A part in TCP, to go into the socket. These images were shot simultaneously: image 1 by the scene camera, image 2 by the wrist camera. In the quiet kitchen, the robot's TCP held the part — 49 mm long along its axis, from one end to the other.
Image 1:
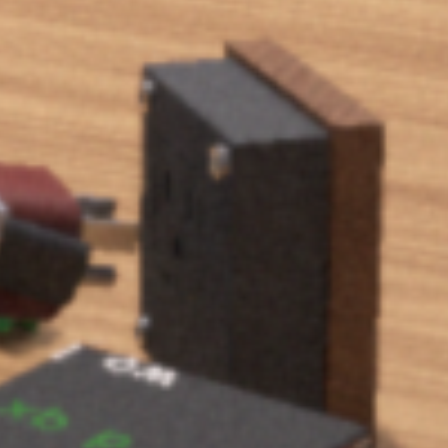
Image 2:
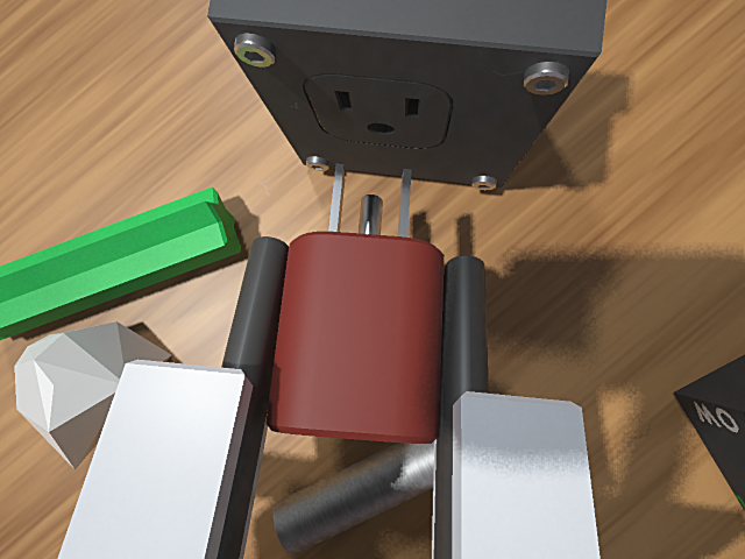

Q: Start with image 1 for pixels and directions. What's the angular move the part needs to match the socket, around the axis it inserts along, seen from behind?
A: 4 degrees counterclockwise

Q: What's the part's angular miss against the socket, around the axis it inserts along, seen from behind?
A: 4 degrees clockwise

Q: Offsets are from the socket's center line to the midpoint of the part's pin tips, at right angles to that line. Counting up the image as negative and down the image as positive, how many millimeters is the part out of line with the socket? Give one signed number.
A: +4.9 mm

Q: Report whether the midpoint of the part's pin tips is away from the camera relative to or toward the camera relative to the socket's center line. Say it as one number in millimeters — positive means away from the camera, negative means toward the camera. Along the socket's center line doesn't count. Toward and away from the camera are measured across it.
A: +1.9

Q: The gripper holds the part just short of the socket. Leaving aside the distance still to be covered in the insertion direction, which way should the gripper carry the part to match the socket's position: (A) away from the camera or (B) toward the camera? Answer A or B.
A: B

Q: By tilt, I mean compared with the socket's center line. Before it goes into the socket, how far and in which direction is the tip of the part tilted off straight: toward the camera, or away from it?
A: 8° away from the camera

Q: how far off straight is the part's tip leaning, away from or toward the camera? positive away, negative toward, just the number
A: +8°
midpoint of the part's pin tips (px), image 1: [120, 249]
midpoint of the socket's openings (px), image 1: [177, 220]
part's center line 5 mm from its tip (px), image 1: [98, 247]
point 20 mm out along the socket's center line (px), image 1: [84, 228]
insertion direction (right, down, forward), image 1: [0.96, -0.03, 0.27]
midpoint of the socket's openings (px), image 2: [379, 117]
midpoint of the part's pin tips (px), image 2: [372, 185]
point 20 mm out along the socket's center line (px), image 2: [365, 217]
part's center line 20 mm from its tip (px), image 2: [365, 279]
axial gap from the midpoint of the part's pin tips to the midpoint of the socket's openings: 12.2 mm
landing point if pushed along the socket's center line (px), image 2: [381, 128]
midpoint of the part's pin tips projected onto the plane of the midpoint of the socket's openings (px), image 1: [176, 244]
